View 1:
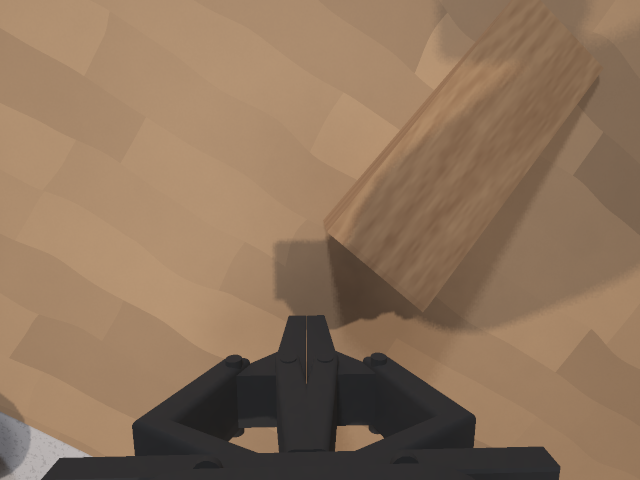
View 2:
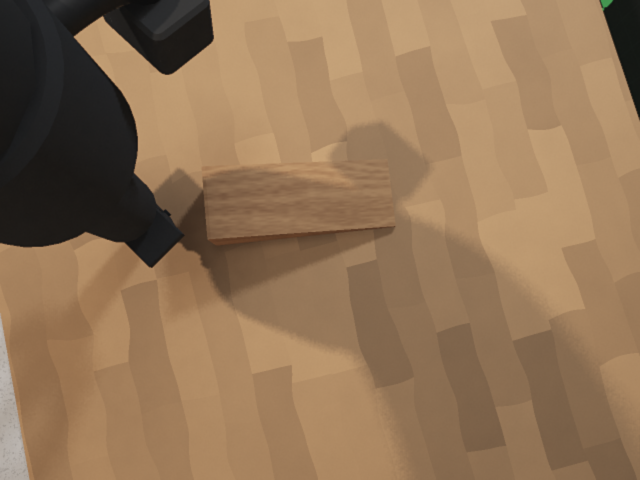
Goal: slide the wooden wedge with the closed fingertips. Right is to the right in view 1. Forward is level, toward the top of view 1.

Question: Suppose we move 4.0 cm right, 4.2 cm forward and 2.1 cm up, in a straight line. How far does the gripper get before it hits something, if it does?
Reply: About 2.9 cm
